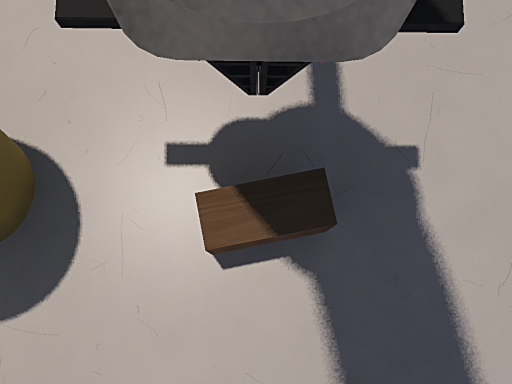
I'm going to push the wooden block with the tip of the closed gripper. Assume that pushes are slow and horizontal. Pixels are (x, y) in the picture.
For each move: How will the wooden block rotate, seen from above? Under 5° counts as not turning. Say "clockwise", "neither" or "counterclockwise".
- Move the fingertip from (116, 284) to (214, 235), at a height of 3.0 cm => neither
